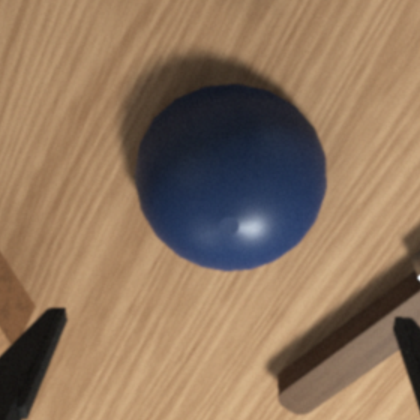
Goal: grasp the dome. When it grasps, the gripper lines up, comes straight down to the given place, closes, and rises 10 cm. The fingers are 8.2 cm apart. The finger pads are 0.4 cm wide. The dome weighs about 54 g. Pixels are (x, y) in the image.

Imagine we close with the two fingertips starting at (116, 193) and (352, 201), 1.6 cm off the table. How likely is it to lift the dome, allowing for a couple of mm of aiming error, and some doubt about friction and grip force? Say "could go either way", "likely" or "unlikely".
could go either way
